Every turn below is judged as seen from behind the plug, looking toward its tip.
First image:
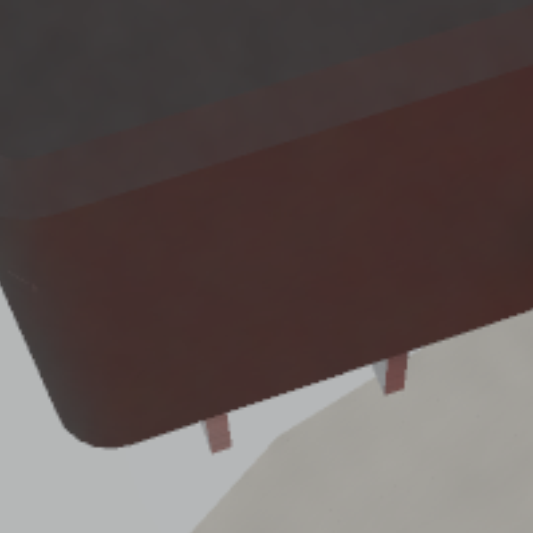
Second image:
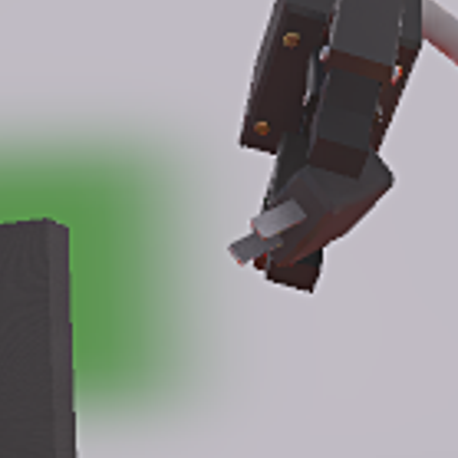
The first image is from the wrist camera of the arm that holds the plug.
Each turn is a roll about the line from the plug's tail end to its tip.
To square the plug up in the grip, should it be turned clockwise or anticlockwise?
Clockwise

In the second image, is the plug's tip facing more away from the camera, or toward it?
Toward

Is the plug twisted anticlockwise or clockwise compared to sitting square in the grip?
Anticlockwise
